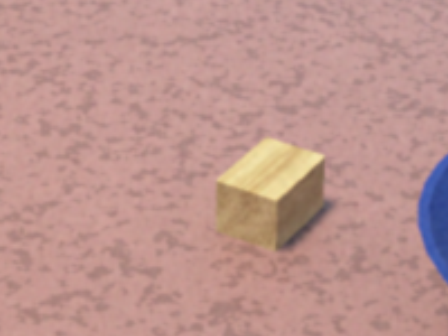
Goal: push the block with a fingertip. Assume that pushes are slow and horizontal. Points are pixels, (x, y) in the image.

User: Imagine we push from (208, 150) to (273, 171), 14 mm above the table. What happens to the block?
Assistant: It slides, and turns clockwise by about 40° (seen from above).
